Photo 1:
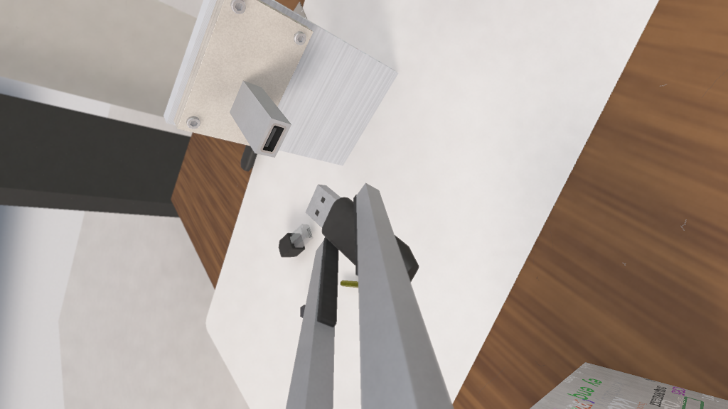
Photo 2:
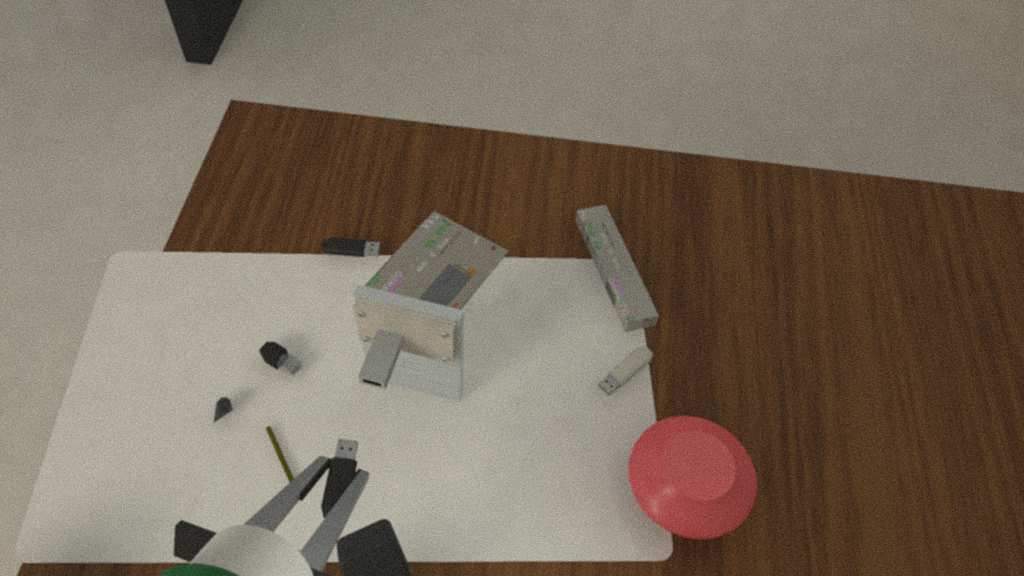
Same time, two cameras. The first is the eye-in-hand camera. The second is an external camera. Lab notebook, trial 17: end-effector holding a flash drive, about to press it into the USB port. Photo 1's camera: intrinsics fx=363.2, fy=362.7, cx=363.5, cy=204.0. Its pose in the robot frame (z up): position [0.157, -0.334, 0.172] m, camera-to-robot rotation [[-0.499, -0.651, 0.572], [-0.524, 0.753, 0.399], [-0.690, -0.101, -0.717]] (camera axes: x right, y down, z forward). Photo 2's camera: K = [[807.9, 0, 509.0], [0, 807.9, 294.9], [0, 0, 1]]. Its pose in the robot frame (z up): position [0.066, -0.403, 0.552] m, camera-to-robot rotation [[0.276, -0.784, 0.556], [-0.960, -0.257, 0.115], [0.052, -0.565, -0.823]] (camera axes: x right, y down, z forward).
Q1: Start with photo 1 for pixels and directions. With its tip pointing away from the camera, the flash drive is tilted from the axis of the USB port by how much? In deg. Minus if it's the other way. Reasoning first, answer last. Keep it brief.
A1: Tip at (315, 198)
20 mm back along its center line: (349, 228)
If it were straight, that would be at (341, 235)
The difference has a component of 0.3 px nearer to the camera
At about 1.67 px/mm, that's 0.3 / 1.67 = 0.2 mm
Its rear end leans asin(0.2 / 20) = 1° that way, so its tip points further from the camera
So: 1

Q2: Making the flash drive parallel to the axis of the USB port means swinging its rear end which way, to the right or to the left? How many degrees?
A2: 10° left
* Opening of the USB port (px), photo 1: (273, 138)
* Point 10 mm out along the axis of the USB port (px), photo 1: (282, 151)
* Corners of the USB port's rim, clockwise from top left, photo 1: (274, 125), (284, 128), (272, 152), (262, 149)
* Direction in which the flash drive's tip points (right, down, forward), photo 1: [-0.65, -0.51, 0.56]
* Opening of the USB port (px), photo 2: (372, 382)
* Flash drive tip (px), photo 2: (348, 440)
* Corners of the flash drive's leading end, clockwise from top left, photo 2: (338, 438), (357, 440), (358, 443), (339, 441)
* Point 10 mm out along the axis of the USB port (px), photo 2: (366, 396)
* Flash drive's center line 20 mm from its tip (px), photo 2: (341, 472)
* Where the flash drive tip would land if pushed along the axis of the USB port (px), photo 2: (371, 382)
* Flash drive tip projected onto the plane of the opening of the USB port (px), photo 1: (273, 139)

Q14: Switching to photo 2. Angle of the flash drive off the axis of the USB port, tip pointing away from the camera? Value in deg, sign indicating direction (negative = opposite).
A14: -3

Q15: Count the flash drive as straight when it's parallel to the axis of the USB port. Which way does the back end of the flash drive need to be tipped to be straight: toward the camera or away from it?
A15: The back end needs to be tipped toward the camera.
